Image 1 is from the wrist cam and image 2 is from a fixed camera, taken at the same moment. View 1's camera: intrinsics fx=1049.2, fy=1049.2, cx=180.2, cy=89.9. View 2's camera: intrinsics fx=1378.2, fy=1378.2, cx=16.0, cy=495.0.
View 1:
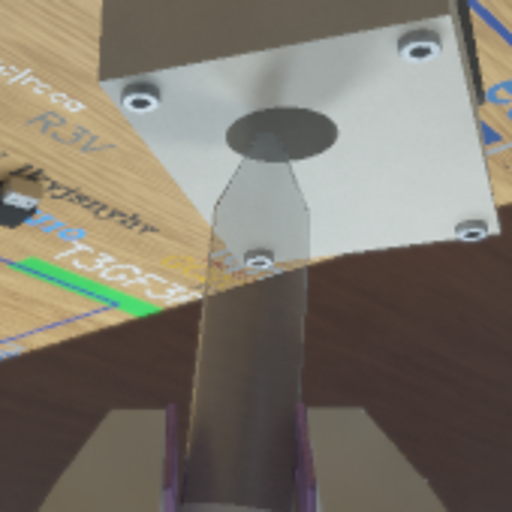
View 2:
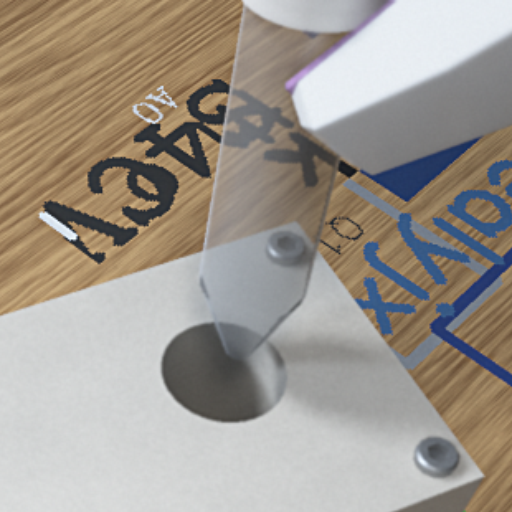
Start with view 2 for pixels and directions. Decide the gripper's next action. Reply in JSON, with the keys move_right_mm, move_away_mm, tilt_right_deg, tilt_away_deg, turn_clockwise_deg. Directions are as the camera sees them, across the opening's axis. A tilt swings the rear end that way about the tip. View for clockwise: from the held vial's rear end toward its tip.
{"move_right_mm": -1.4, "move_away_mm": -3.4, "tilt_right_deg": 3, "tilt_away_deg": -6, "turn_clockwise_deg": 0}
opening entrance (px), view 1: [281, 136]
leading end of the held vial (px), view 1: [268, 137]
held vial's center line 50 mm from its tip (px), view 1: [244, 423]
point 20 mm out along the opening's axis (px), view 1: [287, 238]
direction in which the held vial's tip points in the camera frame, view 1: [0.12, -0.85, 0.52]
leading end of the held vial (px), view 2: [238, 350]
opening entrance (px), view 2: [224, 371]
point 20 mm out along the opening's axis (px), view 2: [246, 288]
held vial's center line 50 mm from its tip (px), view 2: [294, 82]
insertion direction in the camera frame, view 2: [-0.04, 0.54, 0.84]
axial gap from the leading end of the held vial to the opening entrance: 1.8 mm
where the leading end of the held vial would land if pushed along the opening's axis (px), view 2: [236, 357]
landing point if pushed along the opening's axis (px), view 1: [267, 129]

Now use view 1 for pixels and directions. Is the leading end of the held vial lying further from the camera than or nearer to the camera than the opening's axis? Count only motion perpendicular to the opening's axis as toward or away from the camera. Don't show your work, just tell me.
nearer
